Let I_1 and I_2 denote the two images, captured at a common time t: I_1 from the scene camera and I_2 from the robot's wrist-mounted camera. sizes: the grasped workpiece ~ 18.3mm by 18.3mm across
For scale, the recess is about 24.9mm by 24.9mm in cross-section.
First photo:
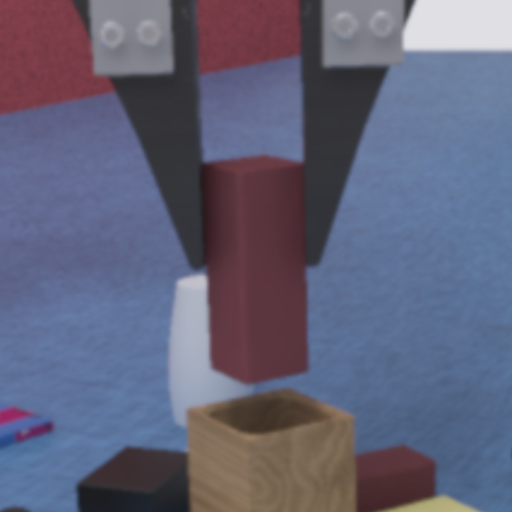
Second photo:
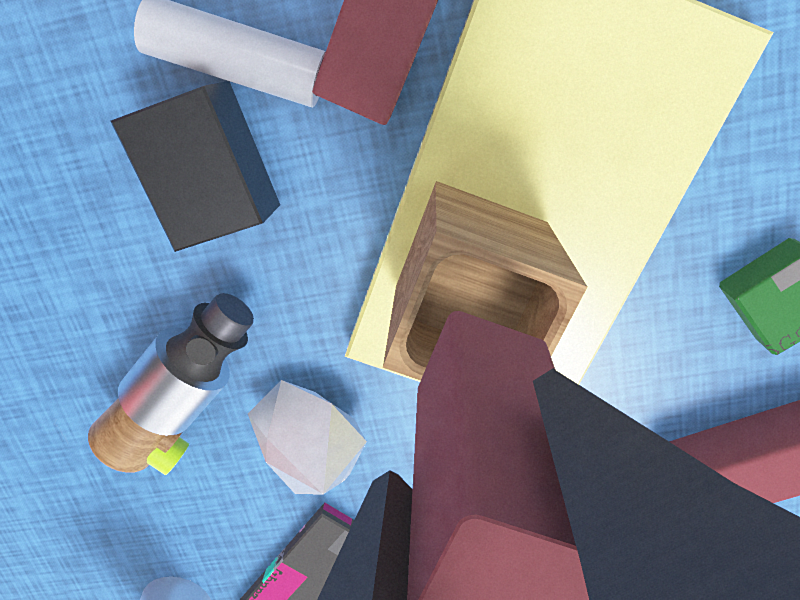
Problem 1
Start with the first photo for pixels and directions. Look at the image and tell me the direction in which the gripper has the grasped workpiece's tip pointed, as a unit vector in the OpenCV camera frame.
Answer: [0.04, 0.94, 0.34]
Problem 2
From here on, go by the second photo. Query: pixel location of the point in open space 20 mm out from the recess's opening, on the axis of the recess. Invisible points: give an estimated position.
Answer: (489, 381)
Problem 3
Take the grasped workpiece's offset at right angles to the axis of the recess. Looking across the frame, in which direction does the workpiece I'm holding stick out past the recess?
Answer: To the left.
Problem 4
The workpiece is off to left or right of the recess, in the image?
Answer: Left
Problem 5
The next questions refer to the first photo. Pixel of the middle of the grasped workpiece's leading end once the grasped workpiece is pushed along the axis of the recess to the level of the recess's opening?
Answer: (260, 414)
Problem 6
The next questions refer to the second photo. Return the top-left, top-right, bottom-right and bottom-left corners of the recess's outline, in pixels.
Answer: (444, 248), (569, 293), (515, 401), (398, 361)
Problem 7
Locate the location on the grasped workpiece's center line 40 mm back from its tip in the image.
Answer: (504, 536)
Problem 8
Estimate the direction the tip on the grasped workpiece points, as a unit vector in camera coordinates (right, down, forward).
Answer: [0.05, -0.39, 0.92]
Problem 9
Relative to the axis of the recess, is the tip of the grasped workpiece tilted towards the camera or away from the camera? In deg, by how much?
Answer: 0°
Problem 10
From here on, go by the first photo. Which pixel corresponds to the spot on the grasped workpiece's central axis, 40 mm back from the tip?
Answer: (253, 203)
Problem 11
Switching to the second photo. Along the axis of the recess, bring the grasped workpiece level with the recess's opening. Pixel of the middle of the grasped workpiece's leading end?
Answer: (477, 340)
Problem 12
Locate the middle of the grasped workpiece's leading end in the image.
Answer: (480, 368)
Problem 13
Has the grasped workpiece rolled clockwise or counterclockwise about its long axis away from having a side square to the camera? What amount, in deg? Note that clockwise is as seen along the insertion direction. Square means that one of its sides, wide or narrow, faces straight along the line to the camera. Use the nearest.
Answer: clockwise, 29°
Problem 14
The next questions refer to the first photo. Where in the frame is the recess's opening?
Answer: (269, 412)
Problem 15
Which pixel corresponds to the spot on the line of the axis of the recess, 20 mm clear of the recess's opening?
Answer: (266, 332)
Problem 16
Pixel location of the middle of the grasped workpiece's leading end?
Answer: (259, 370)
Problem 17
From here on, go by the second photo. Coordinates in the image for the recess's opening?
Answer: (481, 328)
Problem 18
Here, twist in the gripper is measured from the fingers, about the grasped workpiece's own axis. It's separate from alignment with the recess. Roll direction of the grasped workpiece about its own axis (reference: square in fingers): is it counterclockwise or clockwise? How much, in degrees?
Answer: counterclockwise, 32°
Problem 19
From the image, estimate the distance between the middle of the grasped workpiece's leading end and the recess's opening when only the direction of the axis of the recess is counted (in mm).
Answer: 11.1 mm
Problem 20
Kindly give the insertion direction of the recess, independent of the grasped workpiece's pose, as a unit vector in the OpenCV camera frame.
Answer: [0.05, -0.39, 0.92]
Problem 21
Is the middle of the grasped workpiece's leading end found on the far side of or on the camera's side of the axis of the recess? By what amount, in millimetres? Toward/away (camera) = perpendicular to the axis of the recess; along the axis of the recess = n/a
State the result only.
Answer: far side, 2.3 mm
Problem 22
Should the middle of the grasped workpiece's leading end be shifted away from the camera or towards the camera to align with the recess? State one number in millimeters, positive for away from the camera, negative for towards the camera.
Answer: -2.3
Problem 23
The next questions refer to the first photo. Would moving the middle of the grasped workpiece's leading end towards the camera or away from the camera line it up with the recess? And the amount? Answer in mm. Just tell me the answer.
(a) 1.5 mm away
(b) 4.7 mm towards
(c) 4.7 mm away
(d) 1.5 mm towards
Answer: a
